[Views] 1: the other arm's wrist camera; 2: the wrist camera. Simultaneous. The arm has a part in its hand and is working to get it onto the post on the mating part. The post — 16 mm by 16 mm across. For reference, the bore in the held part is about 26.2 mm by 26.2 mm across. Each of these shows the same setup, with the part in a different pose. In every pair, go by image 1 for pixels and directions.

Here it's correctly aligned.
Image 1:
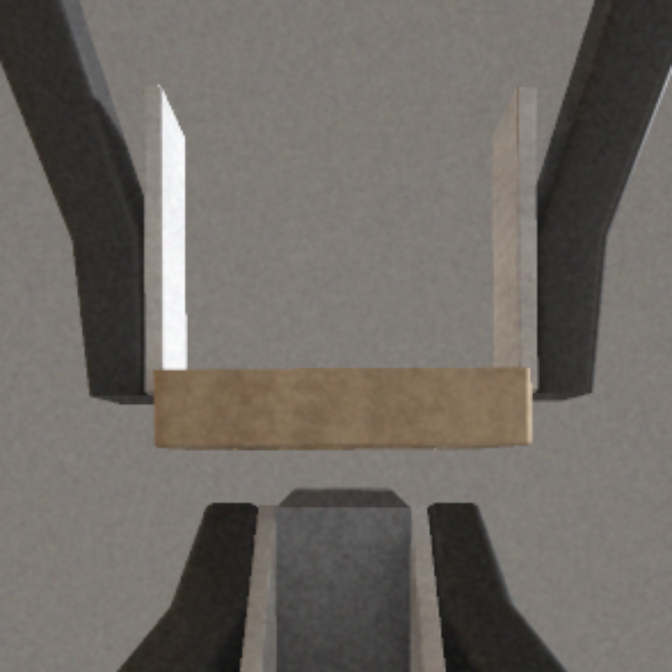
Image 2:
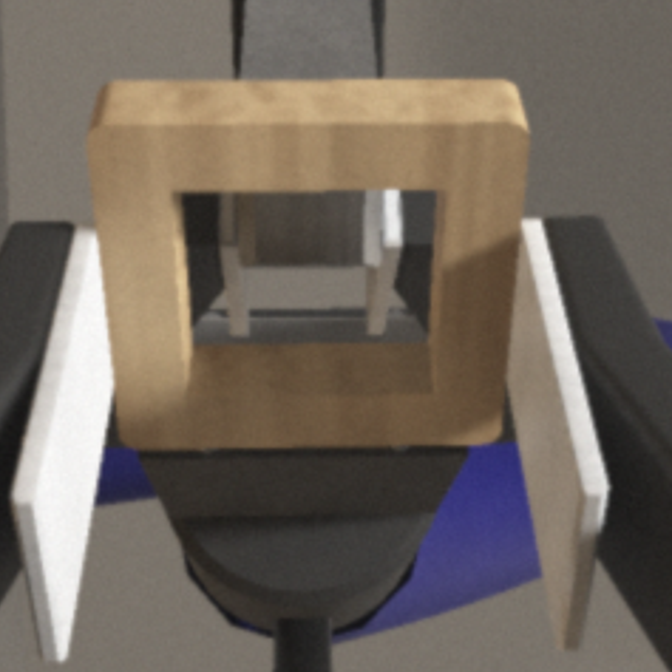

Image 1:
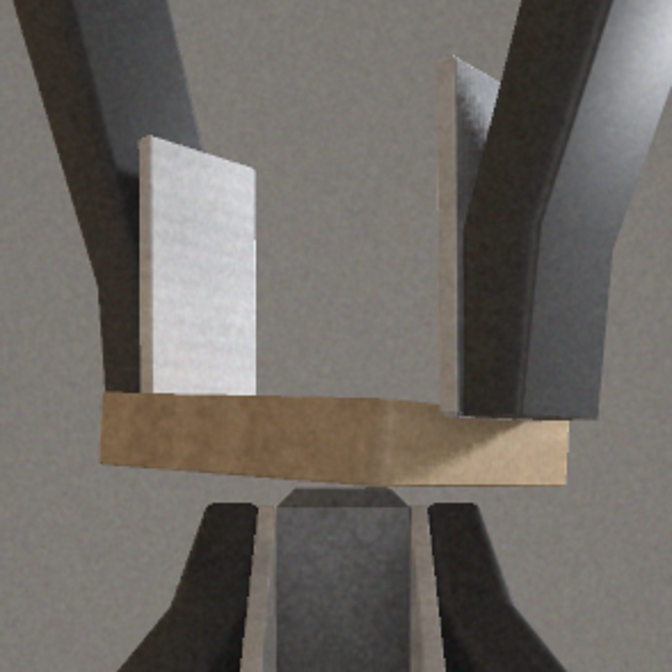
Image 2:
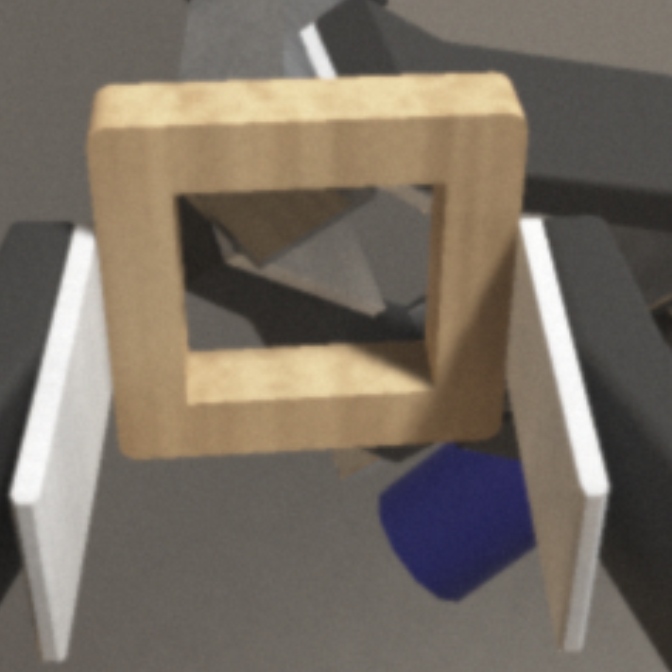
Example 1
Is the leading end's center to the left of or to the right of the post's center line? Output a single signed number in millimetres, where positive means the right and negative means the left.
-0.3

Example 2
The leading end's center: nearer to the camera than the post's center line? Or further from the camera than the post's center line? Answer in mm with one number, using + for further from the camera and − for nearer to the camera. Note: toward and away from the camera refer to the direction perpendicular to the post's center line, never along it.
-6.7

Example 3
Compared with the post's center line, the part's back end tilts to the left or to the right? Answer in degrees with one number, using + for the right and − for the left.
3.4

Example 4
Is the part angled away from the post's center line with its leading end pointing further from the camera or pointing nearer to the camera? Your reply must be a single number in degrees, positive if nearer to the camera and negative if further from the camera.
-0.9
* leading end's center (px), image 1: (339, 475)
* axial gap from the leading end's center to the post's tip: 1.7 mm
